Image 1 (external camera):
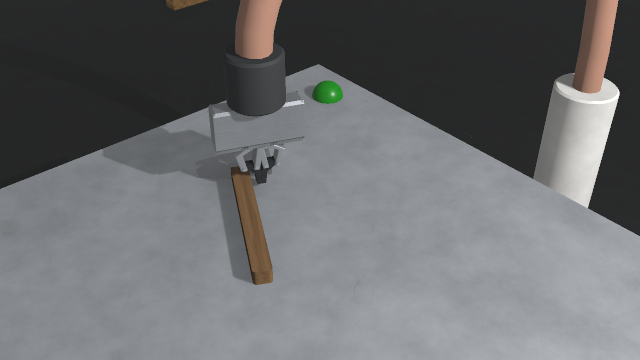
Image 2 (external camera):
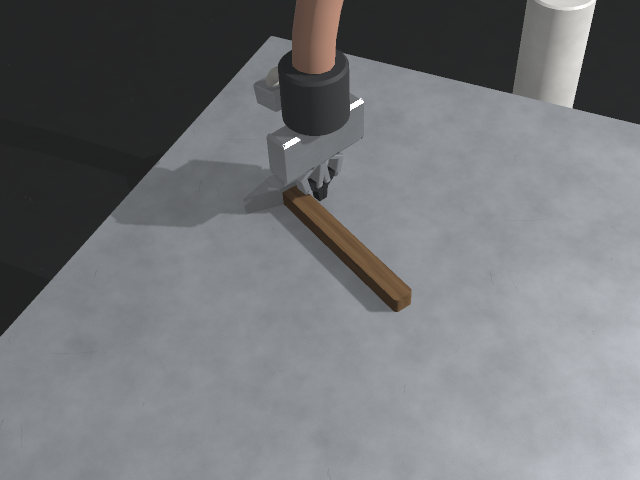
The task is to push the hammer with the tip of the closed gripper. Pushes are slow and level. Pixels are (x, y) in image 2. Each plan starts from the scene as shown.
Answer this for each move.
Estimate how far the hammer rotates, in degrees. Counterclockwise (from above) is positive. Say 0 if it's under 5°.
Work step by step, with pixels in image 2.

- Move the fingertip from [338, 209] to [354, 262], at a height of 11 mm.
Center of mass: [293, 191]
Looking along the push, its line passes 41 mm left of the center of mass.
Pushing on the left turns it clockwise.
Answer: -11

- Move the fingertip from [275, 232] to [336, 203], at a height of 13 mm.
Center of mass: [293, 191]
Looking along the push, its line passes 42 mm right of the center of mass.
Pushing on the right turns it counterclockwise.
Answer: 39

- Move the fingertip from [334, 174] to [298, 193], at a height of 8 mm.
Center of mass: [293, 191]
Looking along the push, its line passes 2 mm left of the center of mass.
That leaves almost no lever to turn it.
Answer: 0
